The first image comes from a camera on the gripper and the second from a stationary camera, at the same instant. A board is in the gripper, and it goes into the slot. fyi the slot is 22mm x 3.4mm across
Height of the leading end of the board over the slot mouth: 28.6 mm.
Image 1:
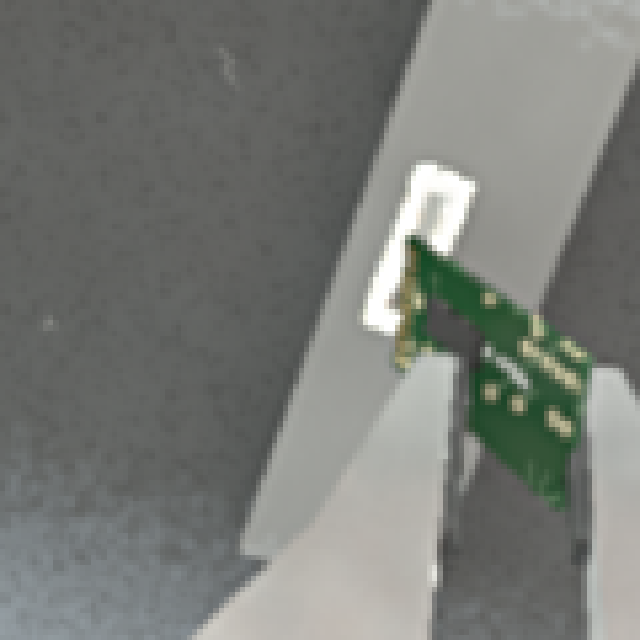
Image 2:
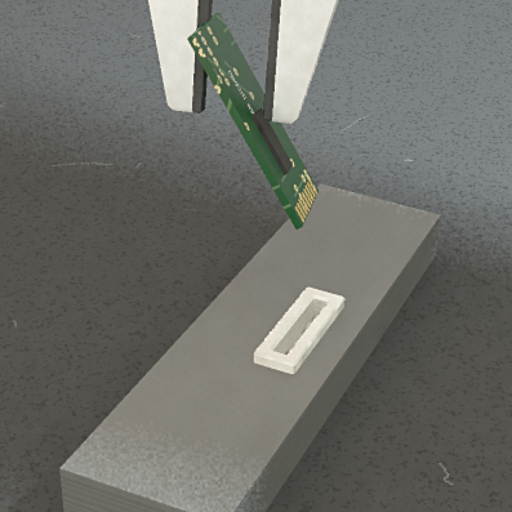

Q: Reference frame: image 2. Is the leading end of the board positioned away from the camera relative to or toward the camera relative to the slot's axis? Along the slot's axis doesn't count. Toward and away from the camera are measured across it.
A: away
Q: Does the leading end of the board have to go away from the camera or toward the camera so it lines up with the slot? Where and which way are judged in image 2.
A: toward
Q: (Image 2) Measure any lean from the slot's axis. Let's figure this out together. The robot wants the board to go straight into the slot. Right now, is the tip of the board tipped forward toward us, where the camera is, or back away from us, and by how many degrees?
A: Forward toward us, 14 degrees.
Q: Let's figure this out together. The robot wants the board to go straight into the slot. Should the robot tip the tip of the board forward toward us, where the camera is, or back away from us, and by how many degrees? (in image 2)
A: Back away from us, 14 degrees.
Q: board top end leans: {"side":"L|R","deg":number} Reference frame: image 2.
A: {"side":"L","deg":31}
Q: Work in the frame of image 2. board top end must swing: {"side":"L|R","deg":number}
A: {"side":"R","deg":31}
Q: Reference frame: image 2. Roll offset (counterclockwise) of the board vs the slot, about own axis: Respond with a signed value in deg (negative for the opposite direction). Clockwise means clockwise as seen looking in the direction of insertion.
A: 16
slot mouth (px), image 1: [416, 254]
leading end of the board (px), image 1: [402, 299]
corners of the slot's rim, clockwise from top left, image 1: [429, 189], [448, 196], [403, 318], [384, 311]
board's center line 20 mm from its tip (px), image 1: [473, 356]
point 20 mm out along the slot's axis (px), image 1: [408, 280]
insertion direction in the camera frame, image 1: [-0.01, -0.28, 0.96]
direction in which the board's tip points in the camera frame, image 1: [-0.53, -0.41, 0.74]
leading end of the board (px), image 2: [308, 210]
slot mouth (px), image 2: [300, 323]
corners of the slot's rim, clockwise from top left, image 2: [314, 295], [327, 299], [286, 353], [272, 348]
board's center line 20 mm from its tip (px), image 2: [261, 126]
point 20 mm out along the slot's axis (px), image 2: [304, 247]
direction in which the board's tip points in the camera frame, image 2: [0.45, 0.84, 0.32]
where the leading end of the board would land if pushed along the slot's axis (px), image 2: [302, 320]
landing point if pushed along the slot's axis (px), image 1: [414, 260]
